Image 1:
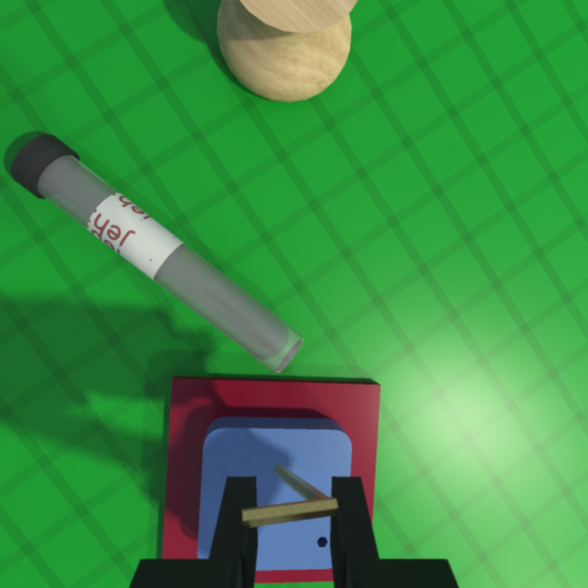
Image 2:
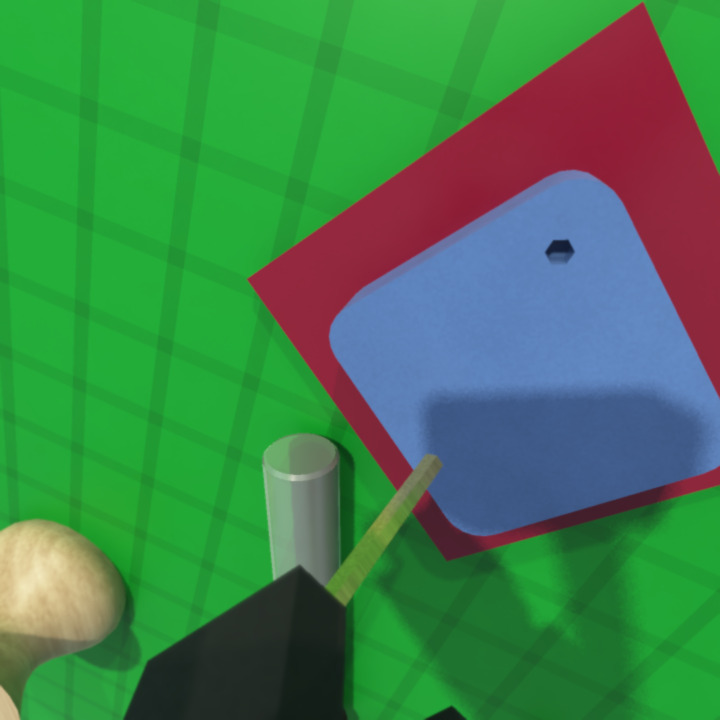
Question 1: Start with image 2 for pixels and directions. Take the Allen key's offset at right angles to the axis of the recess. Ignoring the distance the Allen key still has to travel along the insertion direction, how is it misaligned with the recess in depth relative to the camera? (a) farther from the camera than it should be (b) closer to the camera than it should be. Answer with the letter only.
a
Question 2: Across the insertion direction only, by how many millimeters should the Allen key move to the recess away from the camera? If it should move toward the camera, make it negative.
-35.1 mm
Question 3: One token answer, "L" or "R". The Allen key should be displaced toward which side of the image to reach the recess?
R
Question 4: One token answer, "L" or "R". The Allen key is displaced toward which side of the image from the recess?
L
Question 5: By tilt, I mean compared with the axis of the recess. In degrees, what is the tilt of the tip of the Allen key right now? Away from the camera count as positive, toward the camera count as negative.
-3°
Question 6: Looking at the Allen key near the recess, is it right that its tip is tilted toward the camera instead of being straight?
Yes
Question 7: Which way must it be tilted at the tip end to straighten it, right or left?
left
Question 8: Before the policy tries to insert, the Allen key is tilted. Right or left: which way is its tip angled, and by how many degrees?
Right, 16 degrees
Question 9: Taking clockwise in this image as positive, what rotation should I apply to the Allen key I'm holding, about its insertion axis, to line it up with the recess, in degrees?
+4°
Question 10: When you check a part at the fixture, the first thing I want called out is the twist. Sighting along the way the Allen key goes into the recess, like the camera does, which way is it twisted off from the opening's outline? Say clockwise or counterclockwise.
counterclockwise
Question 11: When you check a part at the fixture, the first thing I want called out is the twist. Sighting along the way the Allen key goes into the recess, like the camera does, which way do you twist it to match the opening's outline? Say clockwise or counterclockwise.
clockwise
